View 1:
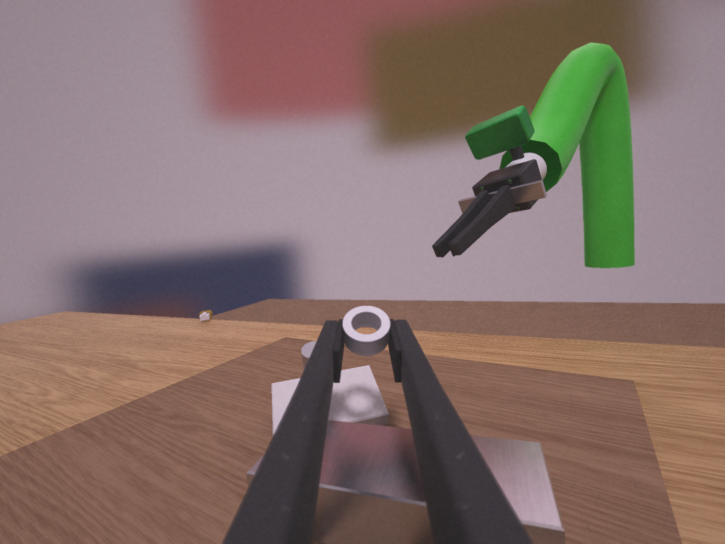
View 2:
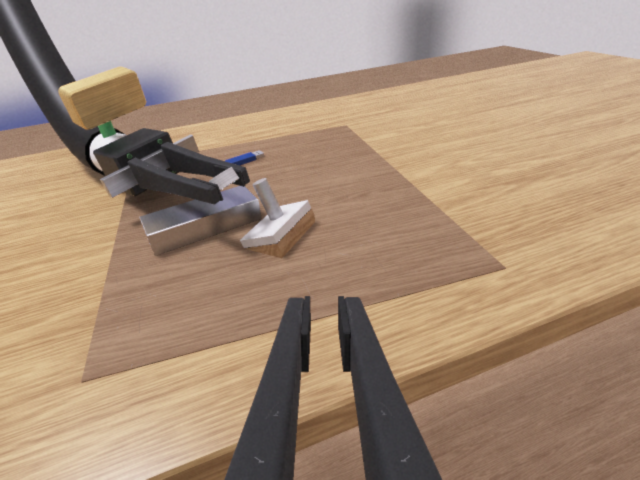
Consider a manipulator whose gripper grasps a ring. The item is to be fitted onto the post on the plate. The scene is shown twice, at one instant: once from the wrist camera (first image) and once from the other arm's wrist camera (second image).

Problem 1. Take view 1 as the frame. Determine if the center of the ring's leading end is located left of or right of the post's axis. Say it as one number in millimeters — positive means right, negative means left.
25.2
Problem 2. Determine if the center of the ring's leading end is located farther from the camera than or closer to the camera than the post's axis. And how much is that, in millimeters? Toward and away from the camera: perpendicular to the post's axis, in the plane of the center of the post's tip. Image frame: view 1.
Closer, 6.2 mm
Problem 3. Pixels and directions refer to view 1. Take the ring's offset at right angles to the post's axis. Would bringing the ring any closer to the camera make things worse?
Yes
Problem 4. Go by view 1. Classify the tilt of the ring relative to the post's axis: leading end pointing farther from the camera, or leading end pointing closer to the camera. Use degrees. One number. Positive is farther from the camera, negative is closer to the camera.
12.4
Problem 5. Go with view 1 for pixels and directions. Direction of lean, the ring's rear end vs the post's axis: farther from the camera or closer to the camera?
Closer
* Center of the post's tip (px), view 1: (314, 349)
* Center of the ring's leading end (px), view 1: (366, 337)
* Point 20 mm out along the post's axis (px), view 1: (311, 315)
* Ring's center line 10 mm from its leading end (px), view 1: (366, 323)
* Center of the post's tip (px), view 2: (259, 181)
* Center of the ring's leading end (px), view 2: (227, 185)
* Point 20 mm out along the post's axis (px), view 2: (248, 159)
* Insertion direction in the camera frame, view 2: [0.39, 0.84, 0.38]
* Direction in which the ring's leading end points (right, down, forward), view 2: [0.53, 0.82, 0.21]
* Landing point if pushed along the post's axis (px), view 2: (233, 196)
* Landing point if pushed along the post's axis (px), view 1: (366, 354)
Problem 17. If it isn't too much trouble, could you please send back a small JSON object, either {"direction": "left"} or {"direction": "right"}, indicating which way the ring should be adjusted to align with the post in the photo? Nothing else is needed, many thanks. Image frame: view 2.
{"direction": "right"}
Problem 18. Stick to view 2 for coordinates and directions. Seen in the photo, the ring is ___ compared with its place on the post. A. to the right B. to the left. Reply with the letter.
B
